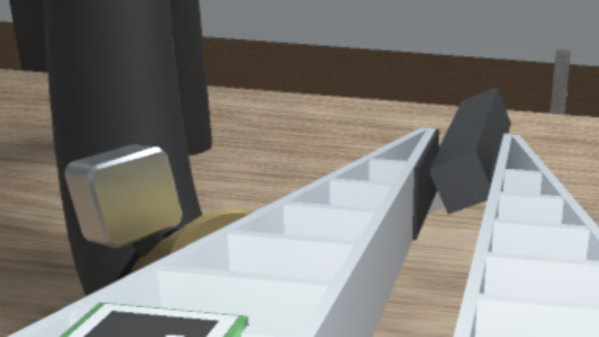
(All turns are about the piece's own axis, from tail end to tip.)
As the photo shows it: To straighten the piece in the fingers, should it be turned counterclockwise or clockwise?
Clockwise
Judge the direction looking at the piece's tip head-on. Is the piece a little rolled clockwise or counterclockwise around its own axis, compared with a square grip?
Clockwise
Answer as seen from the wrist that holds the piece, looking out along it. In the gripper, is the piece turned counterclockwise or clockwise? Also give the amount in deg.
Counterclockwise, 25.3 degrees
